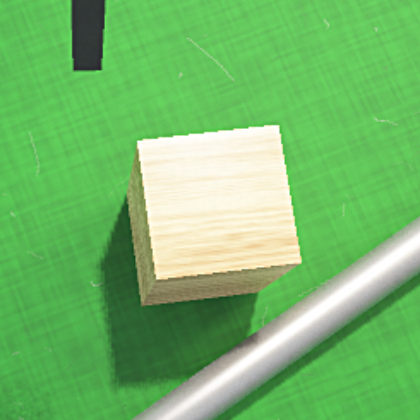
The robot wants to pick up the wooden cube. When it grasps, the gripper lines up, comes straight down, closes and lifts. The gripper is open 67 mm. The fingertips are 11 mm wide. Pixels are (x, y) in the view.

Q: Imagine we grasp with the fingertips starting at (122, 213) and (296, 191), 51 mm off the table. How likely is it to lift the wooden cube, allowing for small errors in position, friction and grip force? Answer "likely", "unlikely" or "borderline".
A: borderline
